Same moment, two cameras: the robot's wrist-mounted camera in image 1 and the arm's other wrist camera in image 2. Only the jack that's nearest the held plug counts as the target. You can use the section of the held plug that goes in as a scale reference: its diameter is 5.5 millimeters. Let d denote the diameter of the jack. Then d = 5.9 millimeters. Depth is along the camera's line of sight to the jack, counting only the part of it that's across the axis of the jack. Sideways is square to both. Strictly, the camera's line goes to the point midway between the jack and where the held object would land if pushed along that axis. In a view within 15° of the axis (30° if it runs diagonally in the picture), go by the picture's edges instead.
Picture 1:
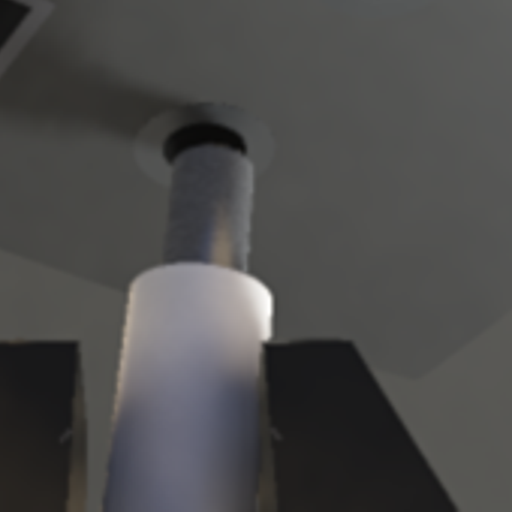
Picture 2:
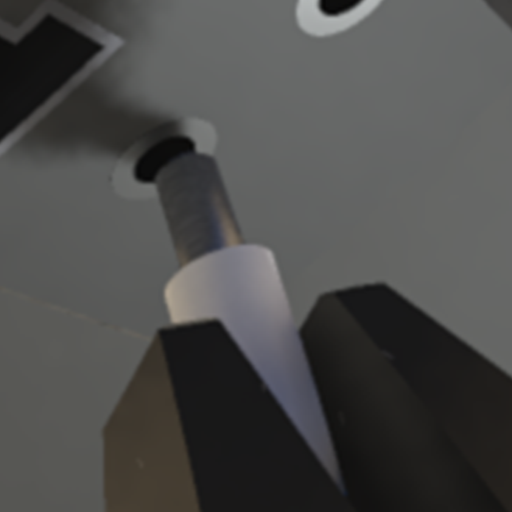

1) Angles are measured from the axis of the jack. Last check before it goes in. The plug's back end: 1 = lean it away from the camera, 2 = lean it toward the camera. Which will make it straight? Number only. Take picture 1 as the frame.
2
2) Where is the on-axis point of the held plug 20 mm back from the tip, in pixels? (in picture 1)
[188, 424]
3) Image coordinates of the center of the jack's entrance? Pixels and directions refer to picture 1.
[204, 149]
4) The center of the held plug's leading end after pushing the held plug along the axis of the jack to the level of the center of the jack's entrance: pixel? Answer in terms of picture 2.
[175, 150]
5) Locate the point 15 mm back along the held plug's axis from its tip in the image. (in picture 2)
[232, 320]
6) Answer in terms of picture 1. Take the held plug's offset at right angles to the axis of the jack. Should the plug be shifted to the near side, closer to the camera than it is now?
No
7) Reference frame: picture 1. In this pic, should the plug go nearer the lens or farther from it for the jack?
Farther
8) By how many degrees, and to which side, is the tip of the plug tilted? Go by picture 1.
6° to the right
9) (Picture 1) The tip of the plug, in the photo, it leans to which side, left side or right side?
right
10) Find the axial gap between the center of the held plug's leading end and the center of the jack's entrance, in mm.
1.8 mm
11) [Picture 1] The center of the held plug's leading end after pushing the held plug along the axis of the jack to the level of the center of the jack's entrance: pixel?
[213, 139]
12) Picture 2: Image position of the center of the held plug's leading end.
[183, 166]
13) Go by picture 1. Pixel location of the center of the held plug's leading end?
[214, 159]
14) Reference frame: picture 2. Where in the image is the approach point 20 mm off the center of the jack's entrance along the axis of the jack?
[261, 350]
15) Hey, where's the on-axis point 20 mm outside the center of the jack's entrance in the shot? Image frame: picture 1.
[212, 394]
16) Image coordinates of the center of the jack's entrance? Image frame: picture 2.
[164, 159]
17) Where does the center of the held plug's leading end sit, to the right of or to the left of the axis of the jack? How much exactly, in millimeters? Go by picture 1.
Right, 0.7 mm
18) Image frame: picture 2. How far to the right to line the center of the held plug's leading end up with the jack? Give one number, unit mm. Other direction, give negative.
-1.2
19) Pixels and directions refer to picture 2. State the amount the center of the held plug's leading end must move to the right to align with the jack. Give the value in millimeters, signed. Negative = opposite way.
-1.2
